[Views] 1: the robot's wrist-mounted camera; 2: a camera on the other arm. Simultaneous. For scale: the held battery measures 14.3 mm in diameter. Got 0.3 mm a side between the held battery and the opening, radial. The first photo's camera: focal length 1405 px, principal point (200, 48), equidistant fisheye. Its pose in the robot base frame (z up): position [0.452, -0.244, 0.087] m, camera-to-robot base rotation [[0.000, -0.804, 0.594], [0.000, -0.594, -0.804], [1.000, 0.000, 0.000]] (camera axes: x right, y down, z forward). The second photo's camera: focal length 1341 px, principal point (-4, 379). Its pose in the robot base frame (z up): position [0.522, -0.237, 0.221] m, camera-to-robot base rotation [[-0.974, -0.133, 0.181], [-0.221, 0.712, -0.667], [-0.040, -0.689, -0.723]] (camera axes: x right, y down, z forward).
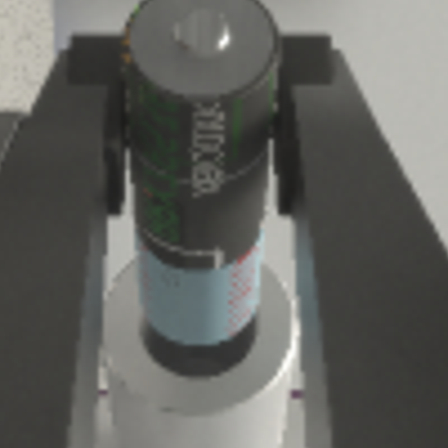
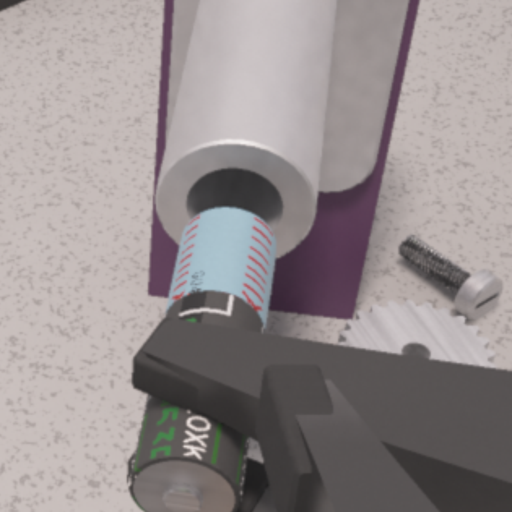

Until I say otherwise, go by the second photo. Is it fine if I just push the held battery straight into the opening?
Yes. It's lined up and straight, so slide it straight in.

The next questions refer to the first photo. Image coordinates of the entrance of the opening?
(198, 323)

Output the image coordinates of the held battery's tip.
(198, 292)

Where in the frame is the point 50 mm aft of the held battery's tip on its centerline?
(201, 38)

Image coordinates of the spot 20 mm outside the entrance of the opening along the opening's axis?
(198, 248)

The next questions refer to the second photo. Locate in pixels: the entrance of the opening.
(234, 206)

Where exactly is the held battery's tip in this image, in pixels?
(228, 243)

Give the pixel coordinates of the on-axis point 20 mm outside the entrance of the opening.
(220, 292)

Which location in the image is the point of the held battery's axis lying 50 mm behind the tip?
(183, 494)

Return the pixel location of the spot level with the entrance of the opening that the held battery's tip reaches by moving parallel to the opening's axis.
(234, 206)

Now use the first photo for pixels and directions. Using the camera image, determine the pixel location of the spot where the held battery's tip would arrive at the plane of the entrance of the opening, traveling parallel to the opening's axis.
(198, 324)

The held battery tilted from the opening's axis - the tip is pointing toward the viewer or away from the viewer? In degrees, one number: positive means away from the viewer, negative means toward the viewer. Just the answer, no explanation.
-1
